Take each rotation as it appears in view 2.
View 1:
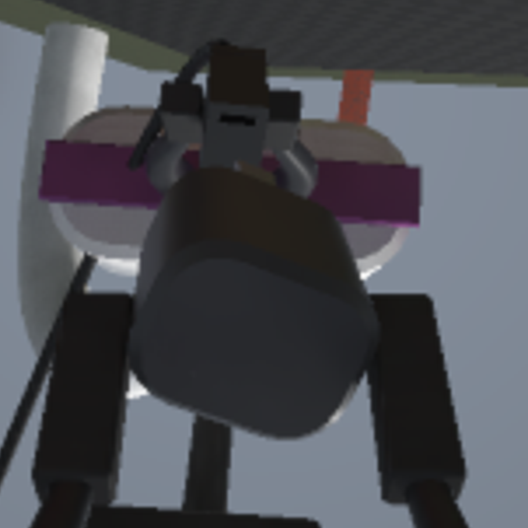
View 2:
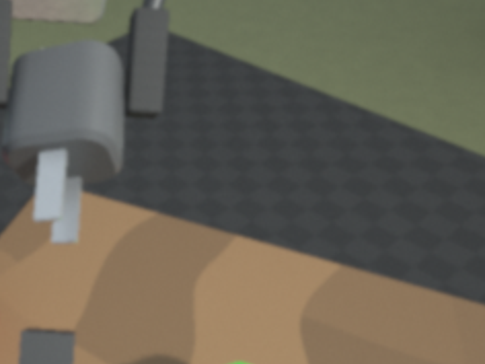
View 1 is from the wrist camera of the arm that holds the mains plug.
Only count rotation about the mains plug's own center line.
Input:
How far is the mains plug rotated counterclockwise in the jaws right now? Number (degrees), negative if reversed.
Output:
23
